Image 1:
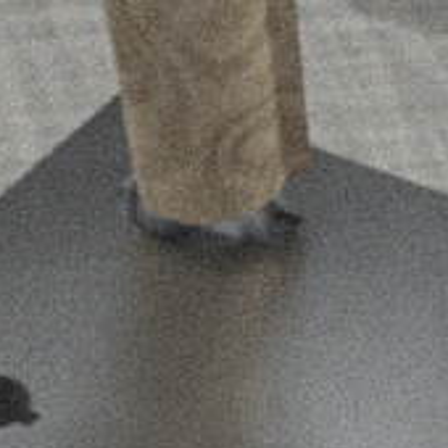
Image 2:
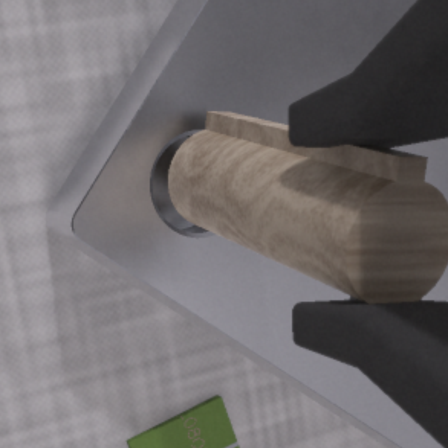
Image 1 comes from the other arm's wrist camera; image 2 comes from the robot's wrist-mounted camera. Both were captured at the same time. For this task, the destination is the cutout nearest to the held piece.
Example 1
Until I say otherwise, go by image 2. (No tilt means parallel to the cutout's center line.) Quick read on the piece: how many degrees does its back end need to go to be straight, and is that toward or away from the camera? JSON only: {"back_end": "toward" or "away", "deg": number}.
{"back_end": "toward", "deg": 4}

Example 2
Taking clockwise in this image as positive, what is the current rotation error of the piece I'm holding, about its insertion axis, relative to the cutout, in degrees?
-33°

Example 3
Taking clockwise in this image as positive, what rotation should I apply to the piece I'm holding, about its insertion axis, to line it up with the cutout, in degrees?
+33°

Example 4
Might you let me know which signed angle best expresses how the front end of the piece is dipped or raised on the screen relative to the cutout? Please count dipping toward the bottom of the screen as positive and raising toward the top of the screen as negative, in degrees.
-8°

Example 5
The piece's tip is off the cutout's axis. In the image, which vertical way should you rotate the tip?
Down

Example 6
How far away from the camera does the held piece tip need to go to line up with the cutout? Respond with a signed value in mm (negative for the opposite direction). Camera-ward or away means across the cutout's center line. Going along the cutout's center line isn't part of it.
-0.8

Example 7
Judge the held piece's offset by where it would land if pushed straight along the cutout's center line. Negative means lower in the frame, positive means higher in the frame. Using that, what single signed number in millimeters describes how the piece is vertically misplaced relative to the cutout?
+1.4 mm

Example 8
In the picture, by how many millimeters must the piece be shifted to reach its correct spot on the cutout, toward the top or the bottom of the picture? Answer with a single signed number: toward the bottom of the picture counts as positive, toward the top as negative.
+1.4 mm
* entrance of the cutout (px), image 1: [200, 198]
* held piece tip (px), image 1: [211, 174]
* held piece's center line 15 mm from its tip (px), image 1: [197, 75]
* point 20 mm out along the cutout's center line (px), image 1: [203, 59]
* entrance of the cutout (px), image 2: [200, 184]
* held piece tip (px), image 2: [213, 177]
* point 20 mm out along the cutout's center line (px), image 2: [244, 187]
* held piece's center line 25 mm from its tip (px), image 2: [279, 201]
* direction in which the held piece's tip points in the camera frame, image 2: [-0.45, -0.27, 0.85]
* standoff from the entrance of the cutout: 4.2 mm
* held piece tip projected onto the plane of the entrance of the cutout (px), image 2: [204, 177]
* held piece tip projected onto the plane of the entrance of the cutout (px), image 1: [211, 202]
